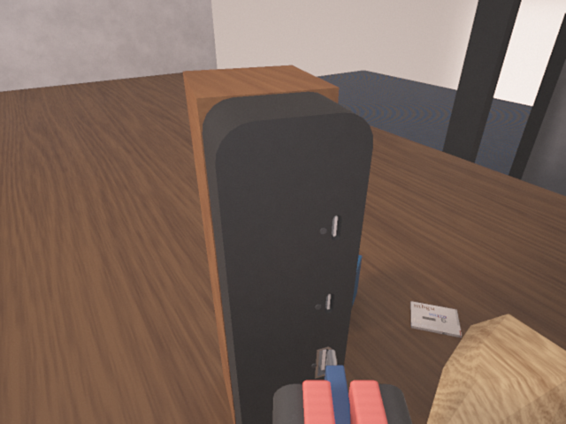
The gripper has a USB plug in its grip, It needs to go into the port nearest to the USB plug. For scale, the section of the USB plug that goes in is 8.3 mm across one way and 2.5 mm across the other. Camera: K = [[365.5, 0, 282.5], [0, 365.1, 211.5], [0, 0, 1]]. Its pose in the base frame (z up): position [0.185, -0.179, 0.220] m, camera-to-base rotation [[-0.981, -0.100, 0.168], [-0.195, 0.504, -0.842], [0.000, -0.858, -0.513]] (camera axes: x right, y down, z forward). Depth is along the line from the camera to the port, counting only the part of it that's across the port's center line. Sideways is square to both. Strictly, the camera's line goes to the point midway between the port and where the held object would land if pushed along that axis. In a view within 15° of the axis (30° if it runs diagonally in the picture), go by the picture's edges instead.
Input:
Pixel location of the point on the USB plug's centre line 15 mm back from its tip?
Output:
(336, 404)
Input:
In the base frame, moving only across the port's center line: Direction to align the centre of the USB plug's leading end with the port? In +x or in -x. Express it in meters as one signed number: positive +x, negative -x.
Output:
-0.0044
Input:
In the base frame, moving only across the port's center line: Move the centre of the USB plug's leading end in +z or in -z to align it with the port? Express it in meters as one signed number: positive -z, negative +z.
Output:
-0.0090
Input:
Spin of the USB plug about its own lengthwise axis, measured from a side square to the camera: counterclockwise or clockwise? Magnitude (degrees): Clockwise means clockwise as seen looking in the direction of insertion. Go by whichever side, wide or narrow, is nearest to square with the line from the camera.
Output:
clockwise, 9 degrees
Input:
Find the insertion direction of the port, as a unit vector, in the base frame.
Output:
[0.49, -0.87, 0.00]
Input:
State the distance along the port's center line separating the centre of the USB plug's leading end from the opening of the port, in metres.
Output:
0.0131 m
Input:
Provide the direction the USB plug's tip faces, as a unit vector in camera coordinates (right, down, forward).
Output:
[0.00, -0.51, 0.86]
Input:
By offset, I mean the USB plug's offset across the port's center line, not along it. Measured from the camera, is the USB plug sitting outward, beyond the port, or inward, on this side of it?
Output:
Outward
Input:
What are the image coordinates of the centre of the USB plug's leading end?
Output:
(330, 357)
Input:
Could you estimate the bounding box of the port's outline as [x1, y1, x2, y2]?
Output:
[325, 293, 334, 313]
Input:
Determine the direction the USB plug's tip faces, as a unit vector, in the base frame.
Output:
[0.20, -0.98, 0.00]
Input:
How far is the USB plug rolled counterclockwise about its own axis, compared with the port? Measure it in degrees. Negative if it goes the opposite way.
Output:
0
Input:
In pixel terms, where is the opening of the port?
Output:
(329, 303)
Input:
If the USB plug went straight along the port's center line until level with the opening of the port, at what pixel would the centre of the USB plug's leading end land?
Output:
(314, 326)
